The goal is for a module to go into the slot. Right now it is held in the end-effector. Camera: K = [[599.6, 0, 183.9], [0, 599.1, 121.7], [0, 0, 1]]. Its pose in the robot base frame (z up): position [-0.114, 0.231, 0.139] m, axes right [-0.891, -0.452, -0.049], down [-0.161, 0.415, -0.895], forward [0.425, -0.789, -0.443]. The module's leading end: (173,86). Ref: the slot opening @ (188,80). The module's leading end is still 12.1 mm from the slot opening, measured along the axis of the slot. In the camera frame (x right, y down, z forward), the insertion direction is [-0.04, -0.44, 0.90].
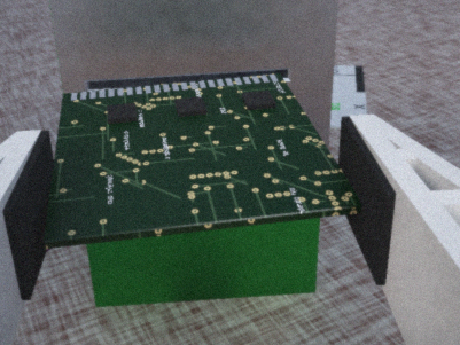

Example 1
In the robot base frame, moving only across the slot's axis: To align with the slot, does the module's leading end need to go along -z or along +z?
-z
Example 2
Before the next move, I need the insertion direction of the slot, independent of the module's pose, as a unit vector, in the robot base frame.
[0.49, -0.87, 0.00]
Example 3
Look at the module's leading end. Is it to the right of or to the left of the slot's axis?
left
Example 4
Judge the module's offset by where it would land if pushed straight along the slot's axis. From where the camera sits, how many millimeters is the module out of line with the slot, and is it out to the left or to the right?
3.6 mm, to the left
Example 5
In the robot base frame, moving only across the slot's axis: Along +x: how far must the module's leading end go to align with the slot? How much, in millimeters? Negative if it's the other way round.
-3.3
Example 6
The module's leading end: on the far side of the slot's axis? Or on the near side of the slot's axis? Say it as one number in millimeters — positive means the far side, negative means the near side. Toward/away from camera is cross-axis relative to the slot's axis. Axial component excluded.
-4.0
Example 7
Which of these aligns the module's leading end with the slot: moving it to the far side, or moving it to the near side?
far side
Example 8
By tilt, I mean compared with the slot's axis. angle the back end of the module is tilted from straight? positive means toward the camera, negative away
-2.9°
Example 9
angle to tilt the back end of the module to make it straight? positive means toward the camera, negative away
+2.9°
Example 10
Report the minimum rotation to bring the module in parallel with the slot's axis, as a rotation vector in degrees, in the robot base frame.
[2, 1, -4]
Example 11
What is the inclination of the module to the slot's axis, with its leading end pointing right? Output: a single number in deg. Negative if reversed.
-4.2
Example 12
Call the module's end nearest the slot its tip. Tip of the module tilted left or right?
Left
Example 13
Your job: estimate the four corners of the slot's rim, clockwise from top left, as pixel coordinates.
(86,82), (288,70), (288,78), (87,91)
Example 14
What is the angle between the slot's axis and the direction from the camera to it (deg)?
22.4 deg
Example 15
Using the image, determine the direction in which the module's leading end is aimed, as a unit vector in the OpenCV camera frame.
[-0.12, -0.48, 0.87]
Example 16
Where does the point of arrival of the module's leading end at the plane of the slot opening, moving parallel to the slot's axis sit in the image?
(171,66)
